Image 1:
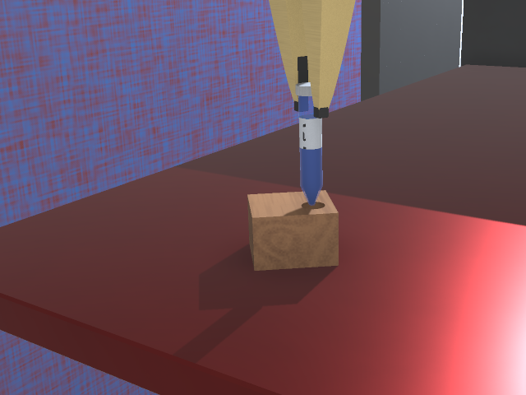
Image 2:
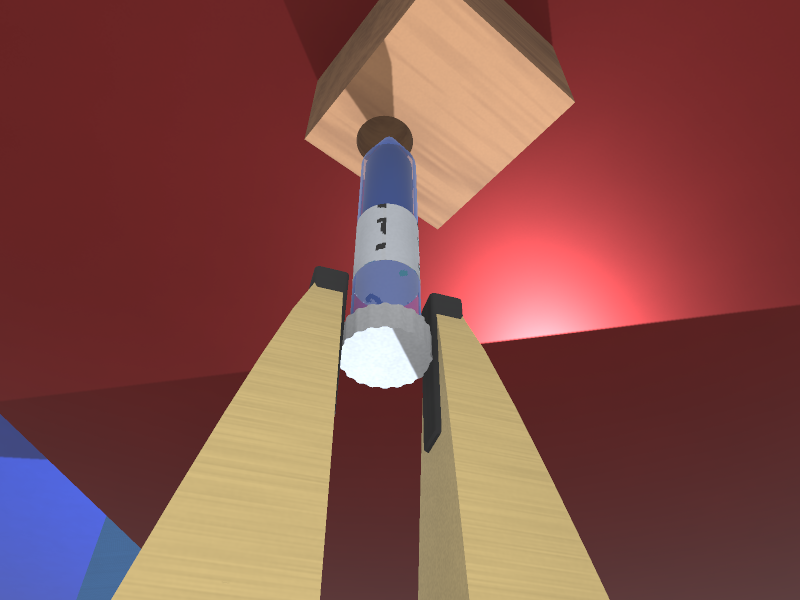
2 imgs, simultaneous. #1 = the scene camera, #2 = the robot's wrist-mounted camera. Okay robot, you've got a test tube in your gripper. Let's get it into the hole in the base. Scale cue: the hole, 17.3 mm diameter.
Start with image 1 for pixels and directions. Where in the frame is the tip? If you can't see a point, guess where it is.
(311, 204)
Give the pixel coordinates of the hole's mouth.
(313, 205)
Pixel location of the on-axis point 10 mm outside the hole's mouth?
(313, 192)
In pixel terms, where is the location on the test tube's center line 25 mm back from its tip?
(311, 171)
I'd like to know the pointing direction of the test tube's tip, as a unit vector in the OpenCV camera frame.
[0.04, 0.95, 0.30]
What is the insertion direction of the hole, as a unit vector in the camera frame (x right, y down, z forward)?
[0.03, 0.95, 0.30]
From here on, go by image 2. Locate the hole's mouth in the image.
(384, 141)
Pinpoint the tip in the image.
(389, 142)
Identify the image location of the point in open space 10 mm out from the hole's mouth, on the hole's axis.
(383, 159)
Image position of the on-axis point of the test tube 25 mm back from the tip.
(388, 189)
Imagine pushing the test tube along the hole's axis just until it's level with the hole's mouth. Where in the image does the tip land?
(389, 142)
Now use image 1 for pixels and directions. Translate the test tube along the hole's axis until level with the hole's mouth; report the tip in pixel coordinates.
(311, 204)
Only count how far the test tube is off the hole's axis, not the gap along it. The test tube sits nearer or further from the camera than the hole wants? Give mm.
Further, 1.0 mm.
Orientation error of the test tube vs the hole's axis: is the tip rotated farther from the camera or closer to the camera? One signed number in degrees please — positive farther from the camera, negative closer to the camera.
-0.4
